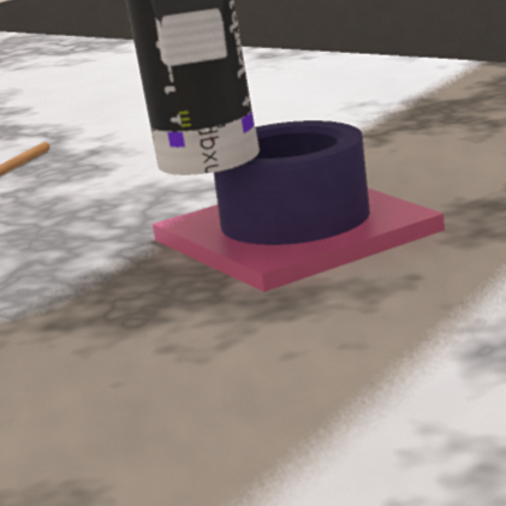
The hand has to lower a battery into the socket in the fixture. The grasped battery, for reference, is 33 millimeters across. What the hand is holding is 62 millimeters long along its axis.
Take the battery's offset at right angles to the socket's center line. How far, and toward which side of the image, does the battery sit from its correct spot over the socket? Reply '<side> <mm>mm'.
left 26.1mm

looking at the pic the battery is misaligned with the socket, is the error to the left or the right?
to the left

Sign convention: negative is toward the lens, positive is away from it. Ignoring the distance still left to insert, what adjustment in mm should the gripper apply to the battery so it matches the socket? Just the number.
18.7

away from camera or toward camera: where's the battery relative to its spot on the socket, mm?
toward camera, 18.7 mm

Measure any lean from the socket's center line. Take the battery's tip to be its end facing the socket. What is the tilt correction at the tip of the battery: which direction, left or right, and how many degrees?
Left, 2°
